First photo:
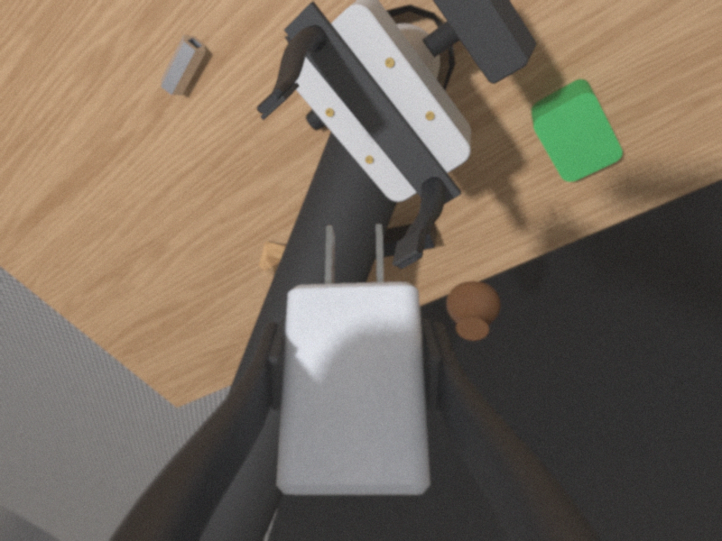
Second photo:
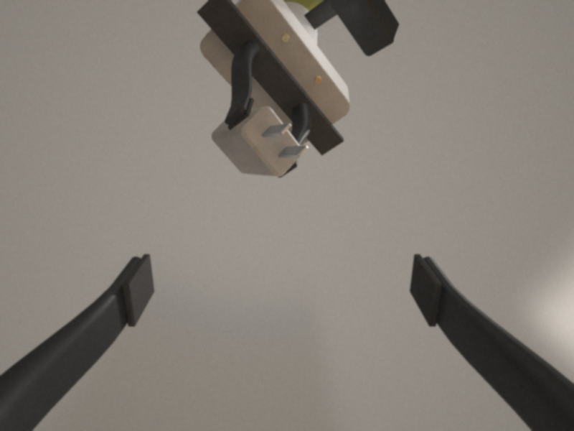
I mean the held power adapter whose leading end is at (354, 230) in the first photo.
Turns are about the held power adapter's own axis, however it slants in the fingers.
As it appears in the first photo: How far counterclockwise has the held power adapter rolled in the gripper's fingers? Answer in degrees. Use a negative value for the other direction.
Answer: 4
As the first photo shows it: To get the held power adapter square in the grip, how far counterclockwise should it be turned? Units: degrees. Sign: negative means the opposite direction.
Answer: -4
